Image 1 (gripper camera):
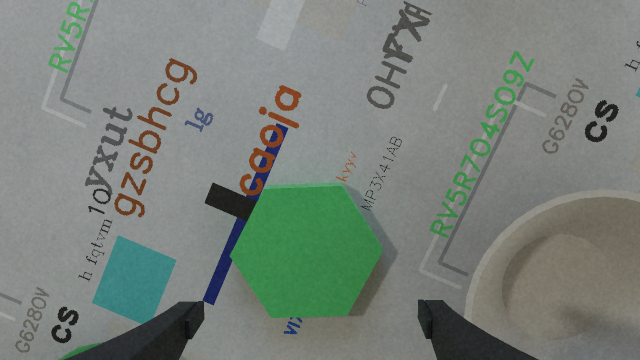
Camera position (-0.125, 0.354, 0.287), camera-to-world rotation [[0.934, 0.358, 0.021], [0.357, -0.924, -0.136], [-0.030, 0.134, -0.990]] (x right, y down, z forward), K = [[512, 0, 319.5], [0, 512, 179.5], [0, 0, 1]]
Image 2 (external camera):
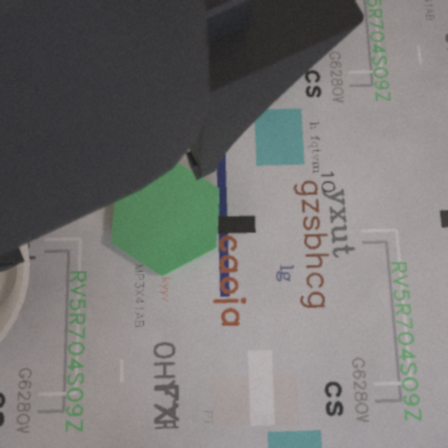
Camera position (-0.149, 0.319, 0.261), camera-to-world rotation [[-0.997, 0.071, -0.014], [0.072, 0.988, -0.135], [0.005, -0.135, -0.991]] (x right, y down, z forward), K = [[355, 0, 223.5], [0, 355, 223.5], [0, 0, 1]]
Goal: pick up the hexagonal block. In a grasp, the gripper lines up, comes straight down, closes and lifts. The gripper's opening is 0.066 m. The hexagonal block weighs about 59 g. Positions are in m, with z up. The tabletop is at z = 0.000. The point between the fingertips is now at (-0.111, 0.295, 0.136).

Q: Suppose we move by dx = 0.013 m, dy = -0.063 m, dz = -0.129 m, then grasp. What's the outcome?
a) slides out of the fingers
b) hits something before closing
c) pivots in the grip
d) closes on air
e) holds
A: d

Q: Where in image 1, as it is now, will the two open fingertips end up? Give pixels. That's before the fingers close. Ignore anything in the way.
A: (246, 329) and (361, 329)

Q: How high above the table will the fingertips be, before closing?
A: 0.007 m
